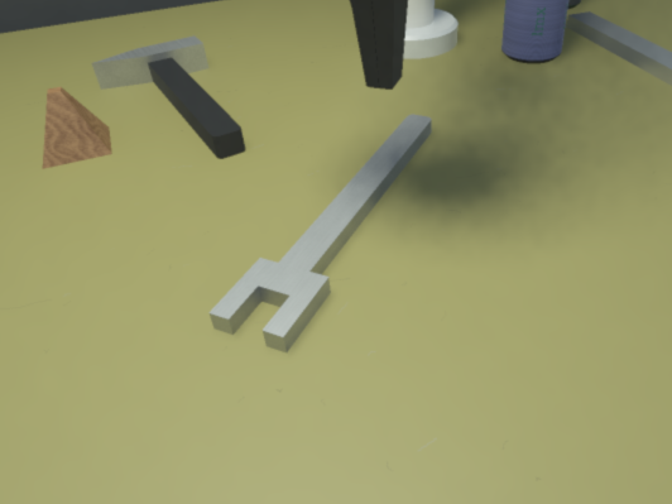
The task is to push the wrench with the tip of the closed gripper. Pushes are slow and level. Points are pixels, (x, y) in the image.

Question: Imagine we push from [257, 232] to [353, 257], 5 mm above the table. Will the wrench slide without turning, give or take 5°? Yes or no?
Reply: No
